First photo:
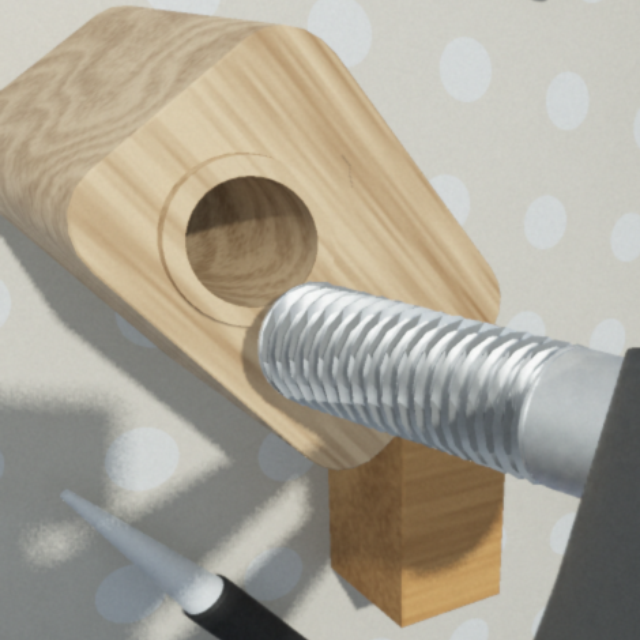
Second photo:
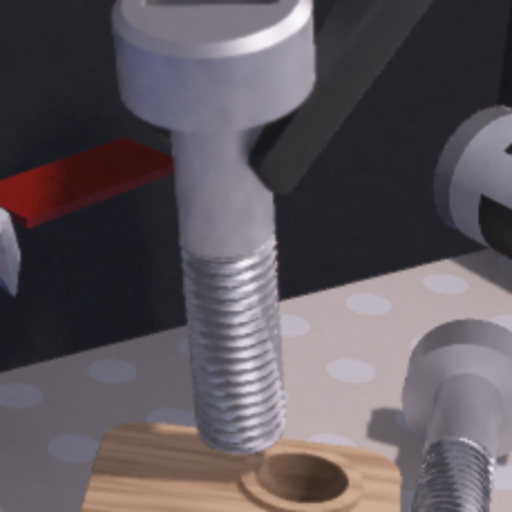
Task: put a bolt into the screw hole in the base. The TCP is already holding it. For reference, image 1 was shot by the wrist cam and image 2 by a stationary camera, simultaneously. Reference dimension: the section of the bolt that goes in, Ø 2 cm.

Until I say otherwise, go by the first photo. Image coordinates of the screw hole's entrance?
[254, 243]
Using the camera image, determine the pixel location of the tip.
[309, 342]
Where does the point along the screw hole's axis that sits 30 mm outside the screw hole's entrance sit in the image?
[349, 287]
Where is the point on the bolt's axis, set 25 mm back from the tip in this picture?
[420, 374]
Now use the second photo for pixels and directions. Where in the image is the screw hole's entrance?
[301, 477]
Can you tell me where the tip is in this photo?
[241, 427]
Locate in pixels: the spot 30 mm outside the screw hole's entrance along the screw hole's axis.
[313, 356]
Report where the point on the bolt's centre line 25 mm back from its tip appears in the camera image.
[234, 338]
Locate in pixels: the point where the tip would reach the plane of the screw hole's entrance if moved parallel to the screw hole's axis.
[238, 455]
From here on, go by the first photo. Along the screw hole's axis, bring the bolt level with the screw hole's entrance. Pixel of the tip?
[289, 330]
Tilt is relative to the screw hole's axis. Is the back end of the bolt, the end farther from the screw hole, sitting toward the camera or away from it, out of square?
Away from it
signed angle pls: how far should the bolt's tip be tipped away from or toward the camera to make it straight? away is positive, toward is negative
+9°
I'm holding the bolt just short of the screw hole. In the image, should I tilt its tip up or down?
Up
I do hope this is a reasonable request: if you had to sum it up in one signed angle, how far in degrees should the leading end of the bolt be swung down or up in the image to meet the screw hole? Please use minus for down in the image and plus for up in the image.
+8°
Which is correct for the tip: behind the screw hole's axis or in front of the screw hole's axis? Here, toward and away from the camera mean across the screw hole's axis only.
Behind
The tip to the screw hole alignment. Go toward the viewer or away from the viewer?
Toward
